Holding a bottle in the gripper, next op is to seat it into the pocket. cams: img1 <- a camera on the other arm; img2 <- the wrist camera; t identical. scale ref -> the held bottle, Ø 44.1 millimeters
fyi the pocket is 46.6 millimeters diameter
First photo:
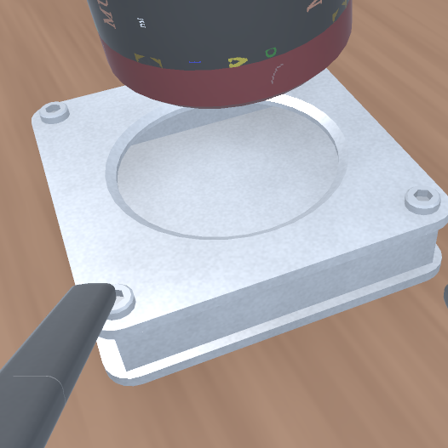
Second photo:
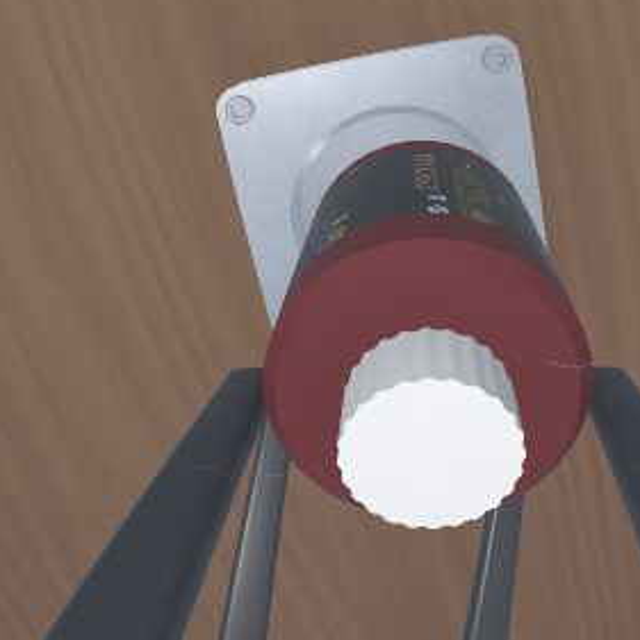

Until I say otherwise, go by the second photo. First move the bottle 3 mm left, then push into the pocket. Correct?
No. Swing the bottle's tail end 4 degrees right and 4 degrees toward the top of the picture, pivoting on its leading end. Then make that move, and push it straight in.

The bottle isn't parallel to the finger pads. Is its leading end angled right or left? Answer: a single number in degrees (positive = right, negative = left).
-1
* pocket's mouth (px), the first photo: [226, 154]
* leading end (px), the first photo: [229, 39]
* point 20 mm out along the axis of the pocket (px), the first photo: [216, 69]
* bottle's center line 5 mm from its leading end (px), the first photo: [225, 14]
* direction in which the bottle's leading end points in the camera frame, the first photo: [0.11, 0.65, 0.76]
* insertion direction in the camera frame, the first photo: [0.05, 0.71, 0.71]
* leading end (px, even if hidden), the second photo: [421, 245]
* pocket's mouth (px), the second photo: [399, 212]
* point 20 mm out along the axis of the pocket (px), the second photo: [404, 236]
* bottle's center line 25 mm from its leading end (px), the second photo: [423, 296]
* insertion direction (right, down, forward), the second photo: [-0.08, -0.39, 0.92]
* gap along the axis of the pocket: 26 mm
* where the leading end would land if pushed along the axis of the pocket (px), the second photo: [412, 213]
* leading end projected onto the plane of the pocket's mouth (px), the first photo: [241, 153]
